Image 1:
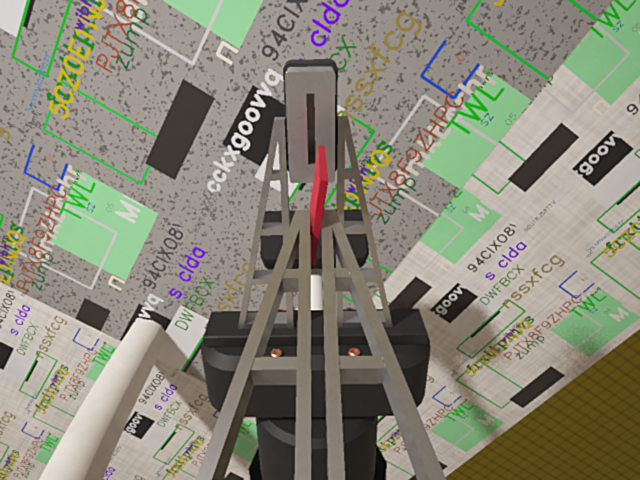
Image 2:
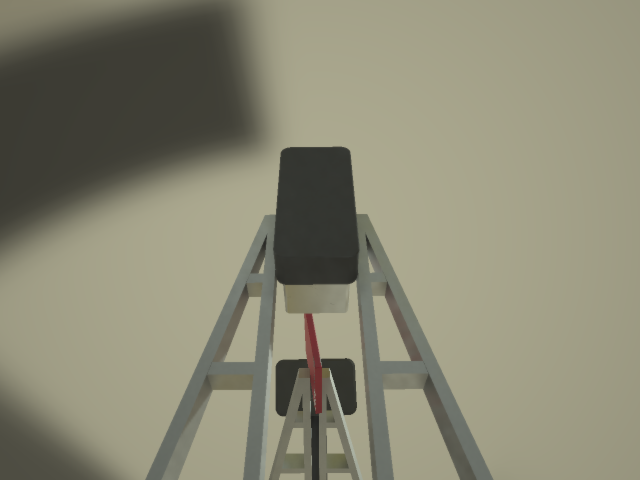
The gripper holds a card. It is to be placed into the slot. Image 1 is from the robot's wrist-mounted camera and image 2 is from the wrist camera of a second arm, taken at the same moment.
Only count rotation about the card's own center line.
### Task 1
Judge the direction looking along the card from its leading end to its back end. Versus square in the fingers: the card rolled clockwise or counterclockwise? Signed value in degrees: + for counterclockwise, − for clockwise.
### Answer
9
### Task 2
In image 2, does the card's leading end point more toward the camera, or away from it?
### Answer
toward
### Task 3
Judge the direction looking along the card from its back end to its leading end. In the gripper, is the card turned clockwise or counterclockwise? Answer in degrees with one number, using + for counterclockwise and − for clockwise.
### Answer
-9
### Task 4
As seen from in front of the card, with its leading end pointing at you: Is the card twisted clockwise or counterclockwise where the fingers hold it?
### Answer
counterclockwise
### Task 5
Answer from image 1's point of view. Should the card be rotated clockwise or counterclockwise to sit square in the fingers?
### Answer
counterclockwise
